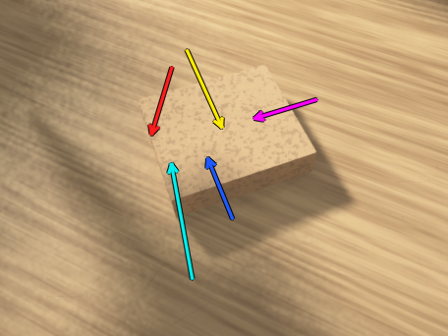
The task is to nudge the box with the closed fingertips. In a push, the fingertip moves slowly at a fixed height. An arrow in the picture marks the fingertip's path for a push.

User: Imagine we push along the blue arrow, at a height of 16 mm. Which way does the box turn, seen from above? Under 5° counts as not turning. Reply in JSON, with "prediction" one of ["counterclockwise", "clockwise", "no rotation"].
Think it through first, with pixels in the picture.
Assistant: The push goes from (232, 218) to (208, 158).
In the picture, it goes mostly up.
The center of mass is at (224, 134).
The push's line passes left of the center of mass.
Pushing up, left of the center of mass, turns it clockwise.
Answer: {"prediction": "clockwise"}
